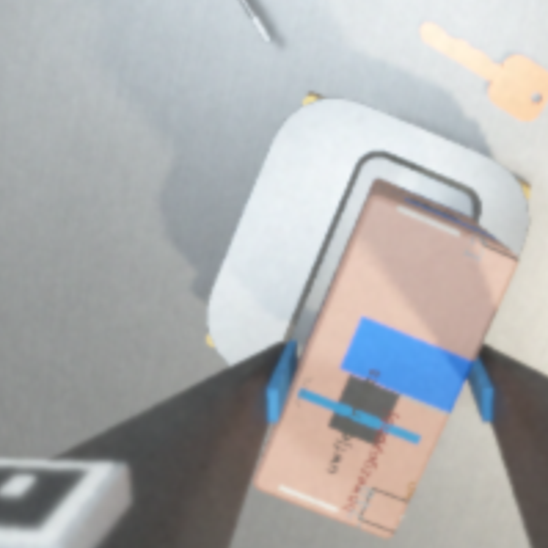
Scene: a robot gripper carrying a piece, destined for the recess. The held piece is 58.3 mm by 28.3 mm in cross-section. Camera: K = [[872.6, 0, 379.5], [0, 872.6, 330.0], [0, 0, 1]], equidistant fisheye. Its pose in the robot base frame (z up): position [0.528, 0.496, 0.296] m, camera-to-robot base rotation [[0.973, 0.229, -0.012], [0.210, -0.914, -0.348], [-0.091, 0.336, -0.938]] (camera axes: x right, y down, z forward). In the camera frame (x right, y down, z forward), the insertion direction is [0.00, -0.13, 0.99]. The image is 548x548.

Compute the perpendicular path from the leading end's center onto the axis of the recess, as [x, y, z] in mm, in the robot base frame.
[-0.8, 3.2, -0.7]

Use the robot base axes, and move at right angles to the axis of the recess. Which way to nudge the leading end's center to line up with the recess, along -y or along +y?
+y

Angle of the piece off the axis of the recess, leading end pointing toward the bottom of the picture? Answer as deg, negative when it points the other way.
-5

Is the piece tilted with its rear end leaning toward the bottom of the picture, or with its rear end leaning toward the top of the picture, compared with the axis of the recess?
Down

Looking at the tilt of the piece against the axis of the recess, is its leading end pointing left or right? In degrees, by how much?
0°

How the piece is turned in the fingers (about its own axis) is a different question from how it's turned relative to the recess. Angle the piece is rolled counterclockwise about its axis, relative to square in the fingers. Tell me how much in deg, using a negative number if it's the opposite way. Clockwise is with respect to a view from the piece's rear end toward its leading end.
-23

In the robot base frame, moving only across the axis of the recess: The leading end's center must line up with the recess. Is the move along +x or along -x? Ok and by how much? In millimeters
-x, 0.8 mm

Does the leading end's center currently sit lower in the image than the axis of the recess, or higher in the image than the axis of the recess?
Lower

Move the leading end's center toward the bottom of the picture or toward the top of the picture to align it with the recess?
Up

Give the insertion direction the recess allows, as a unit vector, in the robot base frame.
[-0.04, -0.23, -0.97]
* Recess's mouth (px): (381, 277)
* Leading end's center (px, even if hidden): (381, 295)
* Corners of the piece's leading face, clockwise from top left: (376, 179), (468, 218), (385, 407), (296, 371)
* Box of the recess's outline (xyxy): [282, 150, 481, 401]
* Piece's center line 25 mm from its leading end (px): (381, 313)
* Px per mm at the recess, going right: 3.4
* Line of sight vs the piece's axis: 10°
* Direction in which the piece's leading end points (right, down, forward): [0.00, -0.21, 0.98]
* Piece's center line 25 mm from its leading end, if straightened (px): (381, 305)
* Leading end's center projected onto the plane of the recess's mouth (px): (381, 288)
